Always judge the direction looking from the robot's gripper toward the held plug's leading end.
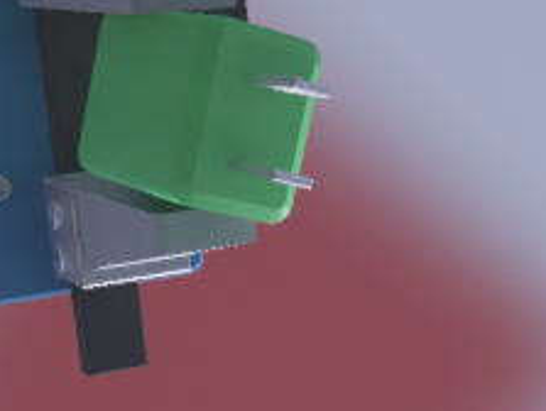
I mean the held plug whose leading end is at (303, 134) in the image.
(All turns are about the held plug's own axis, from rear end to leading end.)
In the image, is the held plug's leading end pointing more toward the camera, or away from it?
toward
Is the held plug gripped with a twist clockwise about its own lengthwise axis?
no
